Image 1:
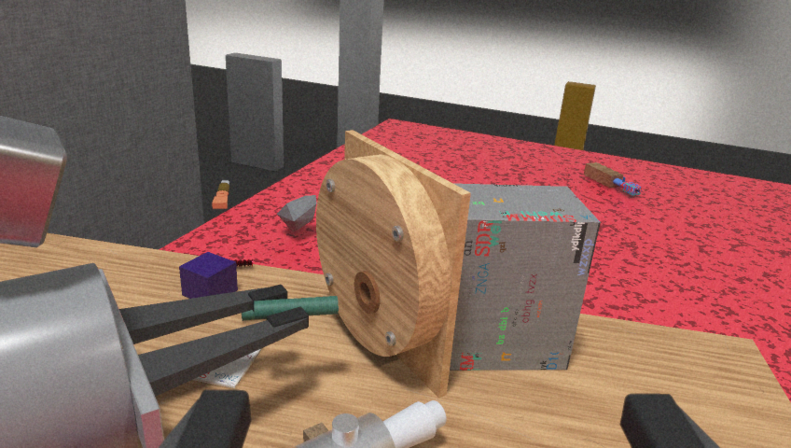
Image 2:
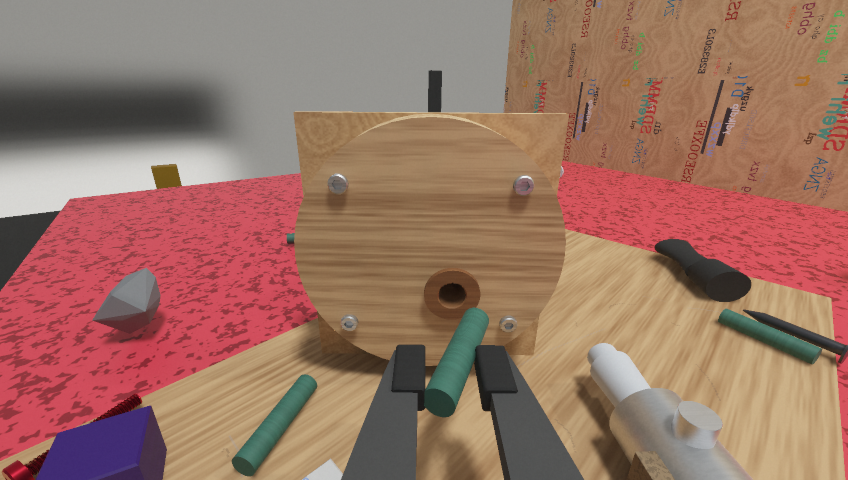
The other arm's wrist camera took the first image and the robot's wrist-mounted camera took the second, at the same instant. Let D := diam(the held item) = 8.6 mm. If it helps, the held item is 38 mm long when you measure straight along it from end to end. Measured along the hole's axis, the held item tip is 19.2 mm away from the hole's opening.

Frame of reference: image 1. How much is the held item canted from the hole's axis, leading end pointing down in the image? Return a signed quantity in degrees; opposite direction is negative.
12
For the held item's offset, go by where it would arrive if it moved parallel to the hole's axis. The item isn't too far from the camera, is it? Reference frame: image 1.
No, it isn't.
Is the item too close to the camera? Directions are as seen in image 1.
Yes.
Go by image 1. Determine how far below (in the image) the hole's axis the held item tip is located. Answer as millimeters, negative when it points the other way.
2
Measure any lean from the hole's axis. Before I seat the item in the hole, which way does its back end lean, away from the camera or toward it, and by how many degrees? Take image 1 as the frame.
Away from the camera, by 17 degrees.
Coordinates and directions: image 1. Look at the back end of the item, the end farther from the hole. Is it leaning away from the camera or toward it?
Away
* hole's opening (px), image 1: (364, 292)
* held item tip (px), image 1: (337, 304)
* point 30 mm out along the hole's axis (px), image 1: (310, 308)
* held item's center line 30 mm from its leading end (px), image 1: (272, 309)
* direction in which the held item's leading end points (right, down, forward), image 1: [0.98, -0.04, 0.21]
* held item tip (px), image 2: (476, 319)
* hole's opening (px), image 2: (452, 295)
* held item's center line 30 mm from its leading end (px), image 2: (448, 380)
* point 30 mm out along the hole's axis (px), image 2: (458, 346)
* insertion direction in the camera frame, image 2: [0.00, -0.38, 0.93]
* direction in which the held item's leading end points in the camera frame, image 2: [0.36, -0.35, 0.86]
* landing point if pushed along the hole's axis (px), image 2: (469, 290)
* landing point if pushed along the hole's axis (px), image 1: (371, 294)
